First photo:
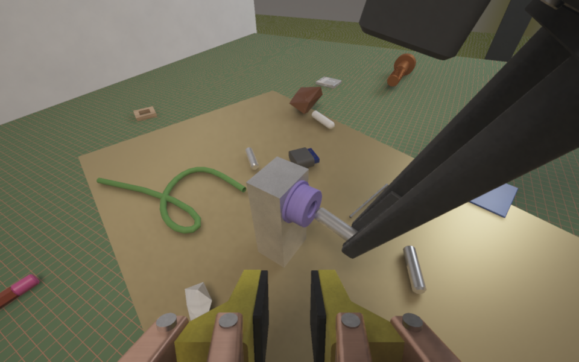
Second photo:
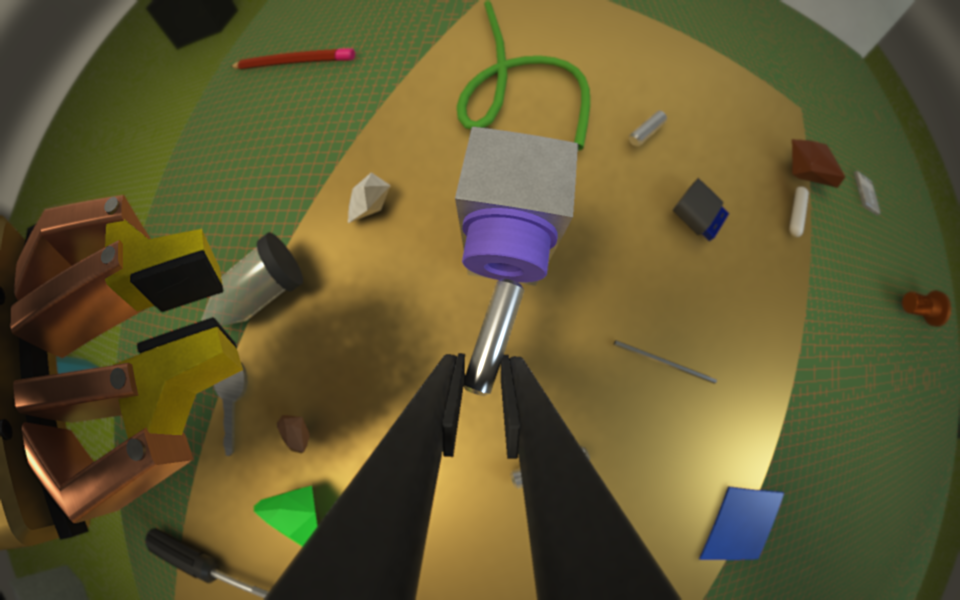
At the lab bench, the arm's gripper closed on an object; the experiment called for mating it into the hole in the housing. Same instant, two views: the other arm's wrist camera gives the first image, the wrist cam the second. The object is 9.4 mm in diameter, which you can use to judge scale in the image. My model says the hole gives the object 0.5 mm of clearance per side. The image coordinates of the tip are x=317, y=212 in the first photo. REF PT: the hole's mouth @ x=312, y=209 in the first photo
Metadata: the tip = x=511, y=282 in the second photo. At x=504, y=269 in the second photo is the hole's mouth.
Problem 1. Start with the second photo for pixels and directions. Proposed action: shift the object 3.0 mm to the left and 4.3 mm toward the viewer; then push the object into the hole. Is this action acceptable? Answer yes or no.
No. Tilt the object's rear end 9° to the right and 3° toward the viewer, pivoting on its tip. Then make that move, and push it straight in.

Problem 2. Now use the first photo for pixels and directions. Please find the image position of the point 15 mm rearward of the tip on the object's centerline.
x=335, y=225

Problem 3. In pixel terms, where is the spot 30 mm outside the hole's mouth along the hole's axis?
x=355, y=229

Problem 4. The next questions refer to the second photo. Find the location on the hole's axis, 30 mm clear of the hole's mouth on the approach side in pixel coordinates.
x=488, y=367

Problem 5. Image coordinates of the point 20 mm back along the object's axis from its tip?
x=492, y=342

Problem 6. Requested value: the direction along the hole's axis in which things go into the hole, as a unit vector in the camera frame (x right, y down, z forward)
[0.16, -0.96, 0.23]

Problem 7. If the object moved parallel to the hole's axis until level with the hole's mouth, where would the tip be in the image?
x=512, y=275

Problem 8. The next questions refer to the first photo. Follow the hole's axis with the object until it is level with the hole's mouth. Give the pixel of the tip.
x=314, y=210
